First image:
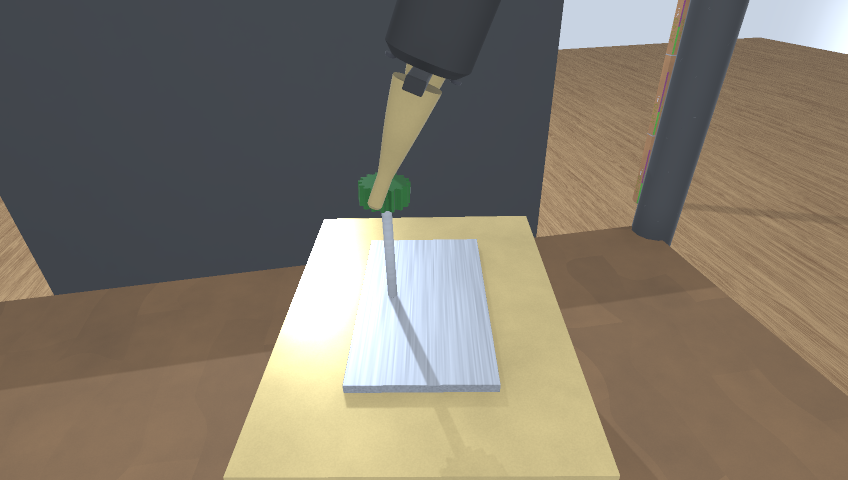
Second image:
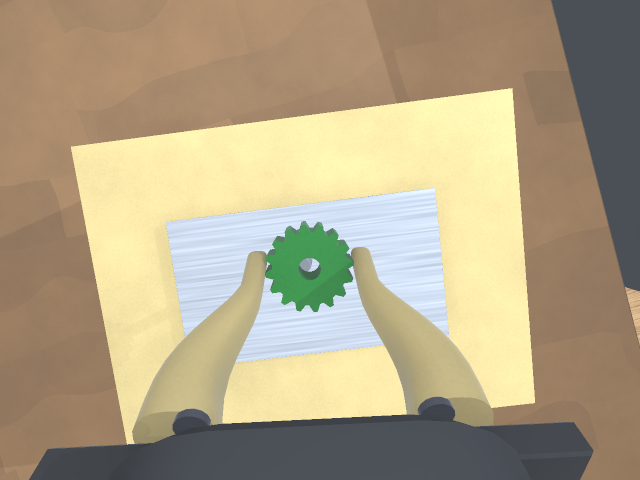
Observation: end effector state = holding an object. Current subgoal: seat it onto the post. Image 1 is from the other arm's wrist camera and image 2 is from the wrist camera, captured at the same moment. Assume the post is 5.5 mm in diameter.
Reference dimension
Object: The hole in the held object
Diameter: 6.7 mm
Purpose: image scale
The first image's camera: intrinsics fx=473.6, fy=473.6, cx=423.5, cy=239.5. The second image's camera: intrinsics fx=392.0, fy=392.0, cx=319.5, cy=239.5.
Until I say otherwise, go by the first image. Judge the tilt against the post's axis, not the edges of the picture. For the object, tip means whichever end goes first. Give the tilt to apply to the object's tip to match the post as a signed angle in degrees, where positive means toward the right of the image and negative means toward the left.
+2.8°

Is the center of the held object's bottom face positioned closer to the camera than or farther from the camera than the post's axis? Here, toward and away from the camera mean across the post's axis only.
farther

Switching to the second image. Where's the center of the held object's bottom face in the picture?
(309, 261)

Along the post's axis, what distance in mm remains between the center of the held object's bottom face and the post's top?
0.9 mm

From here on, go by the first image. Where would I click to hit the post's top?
(386, 205)

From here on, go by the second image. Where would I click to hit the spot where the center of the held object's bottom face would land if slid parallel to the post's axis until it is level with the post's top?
(309, 261)

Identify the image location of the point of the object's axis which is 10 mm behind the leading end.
(309, 268)

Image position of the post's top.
(303, 264)

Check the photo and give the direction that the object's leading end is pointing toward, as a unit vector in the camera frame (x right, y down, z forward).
[-0.03, -0.15, 0.99]

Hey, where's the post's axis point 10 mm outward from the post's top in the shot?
(301, 270)

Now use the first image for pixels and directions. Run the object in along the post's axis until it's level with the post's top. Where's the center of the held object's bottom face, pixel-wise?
(384, 203)

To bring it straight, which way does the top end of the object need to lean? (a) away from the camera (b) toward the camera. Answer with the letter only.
b

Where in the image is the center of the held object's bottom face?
(384, 201)

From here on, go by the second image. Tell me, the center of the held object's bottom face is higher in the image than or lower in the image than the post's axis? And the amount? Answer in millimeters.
1.2 mm higher

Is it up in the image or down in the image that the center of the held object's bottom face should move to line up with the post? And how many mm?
1.2 mm down
